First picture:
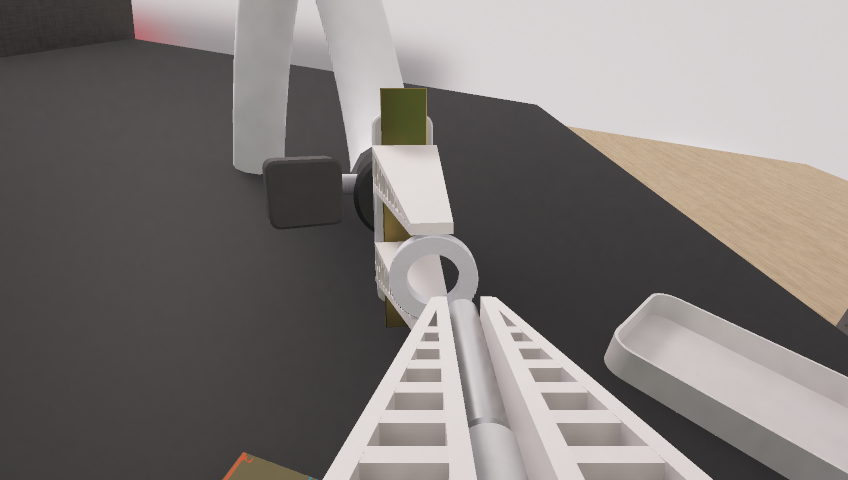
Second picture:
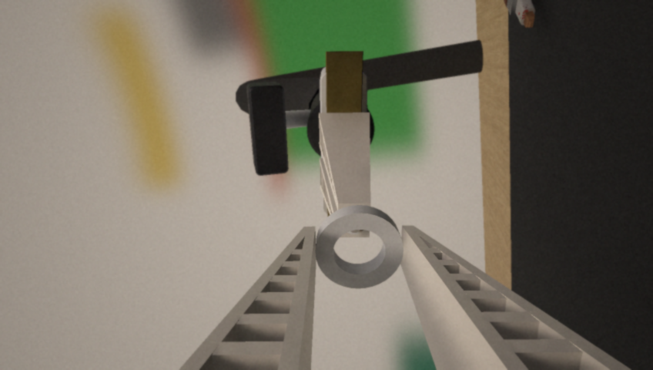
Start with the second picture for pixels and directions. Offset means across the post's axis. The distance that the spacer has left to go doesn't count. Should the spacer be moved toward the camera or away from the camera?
away from the camera
